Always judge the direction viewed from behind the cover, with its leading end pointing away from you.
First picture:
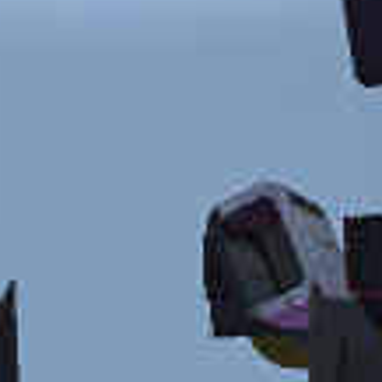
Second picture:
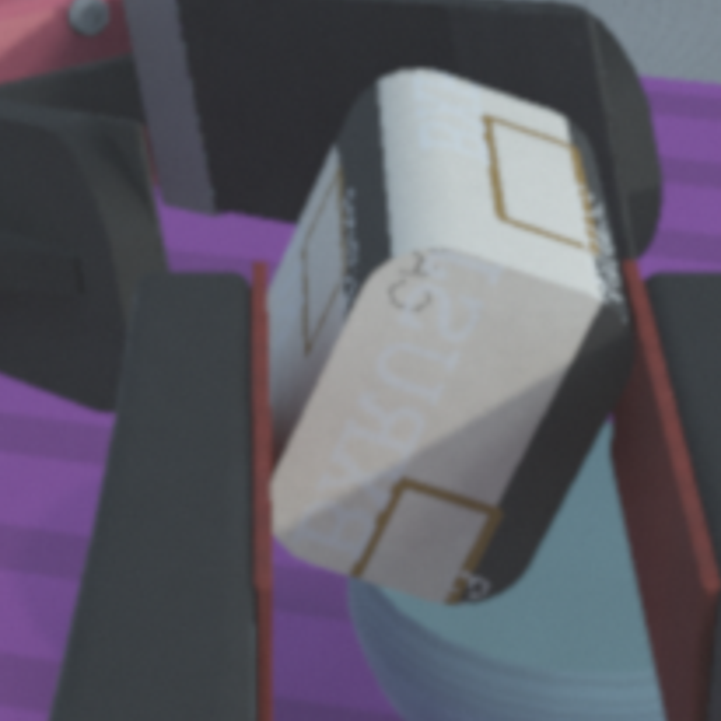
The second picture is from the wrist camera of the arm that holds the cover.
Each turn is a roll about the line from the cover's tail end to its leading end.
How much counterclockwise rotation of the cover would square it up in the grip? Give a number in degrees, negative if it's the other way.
21

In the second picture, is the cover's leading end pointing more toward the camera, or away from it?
away
